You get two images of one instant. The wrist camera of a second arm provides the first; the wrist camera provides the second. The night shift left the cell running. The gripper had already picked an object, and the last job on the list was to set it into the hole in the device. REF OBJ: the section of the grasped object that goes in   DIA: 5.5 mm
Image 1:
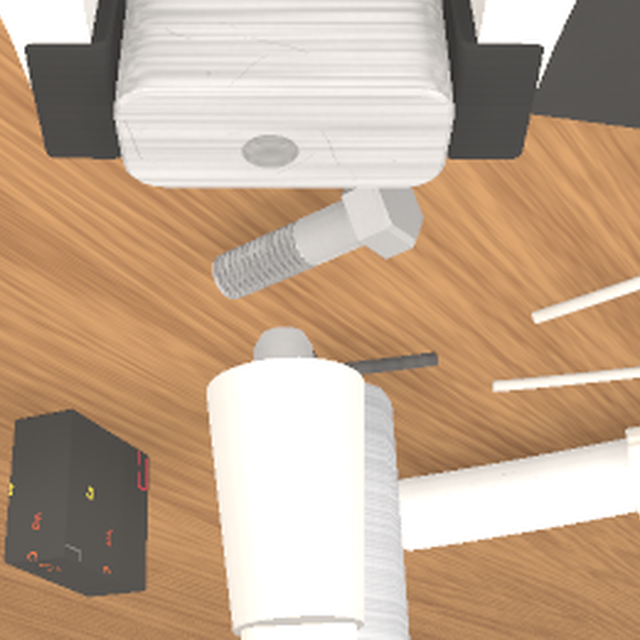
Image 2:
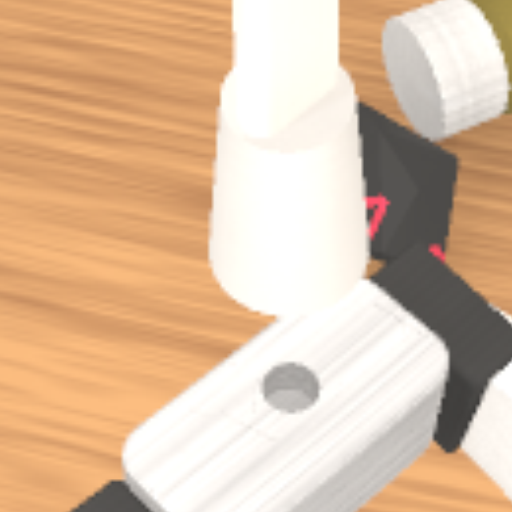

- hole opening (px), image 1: (270, 151)
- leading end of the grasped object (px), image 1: (282, 336)
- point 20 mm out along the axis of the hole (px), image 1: (268, 322)
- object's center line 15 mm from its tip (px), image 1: (290, 486)
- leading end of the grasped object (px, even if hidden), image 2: (289, 280)
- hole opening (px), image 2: (290, 387)
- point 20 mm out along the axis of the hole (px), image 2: (300, 282)
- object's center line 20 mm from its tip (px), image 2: (288, 156)
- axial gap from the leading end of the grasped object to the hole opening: 21 mm
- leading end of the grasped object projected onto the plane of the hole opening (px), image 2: (279, 394)
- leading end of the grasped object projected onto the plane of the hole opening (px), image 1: (283, 153)
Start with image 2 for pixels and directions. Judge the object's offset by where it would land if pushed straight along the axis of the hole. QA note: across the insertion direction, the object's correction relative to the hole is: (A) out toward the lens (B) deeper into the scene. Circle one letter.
B
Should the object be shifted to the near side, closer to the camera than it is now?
No
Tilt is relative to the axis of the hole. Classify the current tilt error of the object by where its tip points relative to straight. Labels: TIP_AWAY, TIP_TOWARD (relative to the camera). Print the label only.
TIP_AWAY
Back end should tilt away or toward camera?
away
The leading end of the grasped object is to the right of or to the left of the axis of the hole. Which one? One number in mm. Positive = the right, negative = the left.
-1
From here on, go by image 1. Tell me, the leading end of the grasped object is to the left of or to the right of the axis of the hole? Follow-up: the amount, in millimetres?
1 mm right
